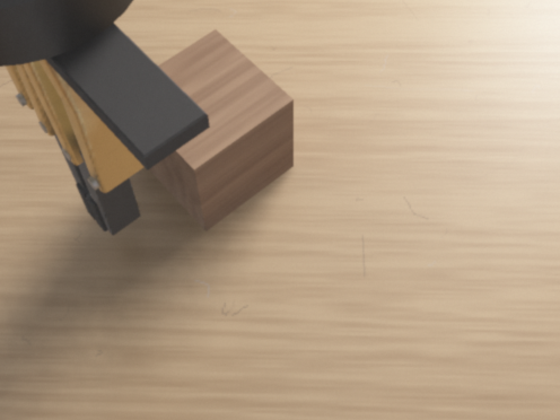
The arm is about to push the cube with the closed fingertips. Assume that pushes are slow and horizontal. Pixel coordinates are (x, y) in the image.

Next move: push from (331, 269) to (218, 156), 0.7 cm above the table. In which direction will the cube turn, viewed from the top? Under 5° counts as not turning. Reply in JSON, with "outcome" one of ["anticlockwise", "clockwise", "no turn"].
{"outcome": "no turn"}
